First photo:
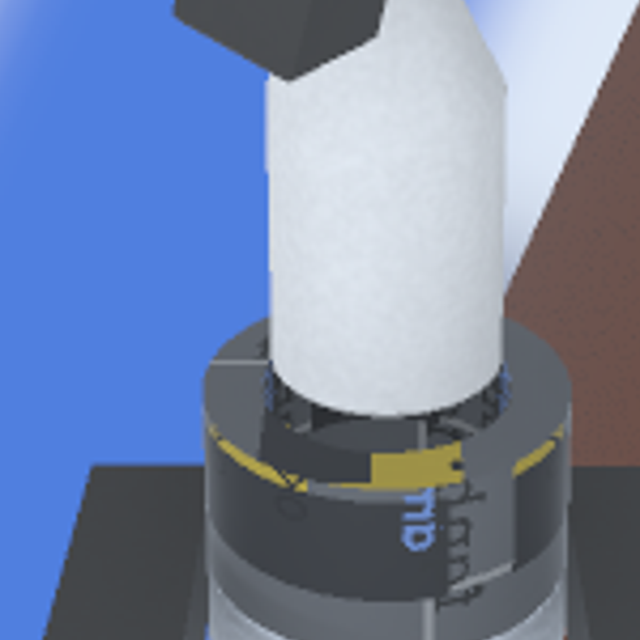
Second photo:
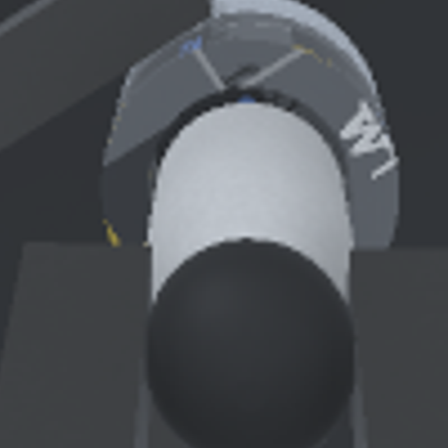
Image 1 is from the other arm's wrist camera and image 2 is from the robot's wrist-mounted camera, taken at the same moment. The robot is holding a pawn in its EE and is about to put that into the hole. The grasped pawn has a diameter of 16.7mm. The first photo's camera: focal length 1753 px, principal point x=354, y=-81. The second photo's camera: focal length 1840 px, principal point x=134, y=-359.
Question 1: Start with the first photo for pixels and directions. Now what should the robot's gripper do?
It's lined up and straight, so push it straight in.
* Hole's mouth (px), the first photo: x=386, y=381
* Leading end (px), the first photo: x=386, y=358
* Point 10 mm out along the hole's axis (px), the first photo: x=386, y=258
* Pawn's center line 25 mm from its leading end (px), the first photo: x=386, y=36
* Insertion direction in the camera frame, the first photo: [0.01, 0.96, 0.27]
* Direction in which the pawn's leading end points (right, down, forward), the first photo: [0.01, 0.96, 0.27]
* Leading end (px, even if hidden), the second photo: x=249, y=195
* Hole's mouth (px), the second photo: x=249, y=189
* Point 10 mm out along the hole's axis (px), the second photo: x=249, y=223
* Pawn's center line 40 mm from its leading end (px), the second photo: x=250, y=368
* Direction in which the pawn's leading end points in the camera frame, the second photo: [0.06, 0.01, 1.00]
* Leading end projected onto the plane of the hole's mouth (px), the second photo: x=249, y=189
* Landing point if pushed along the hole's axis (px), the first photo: x=386, y=381
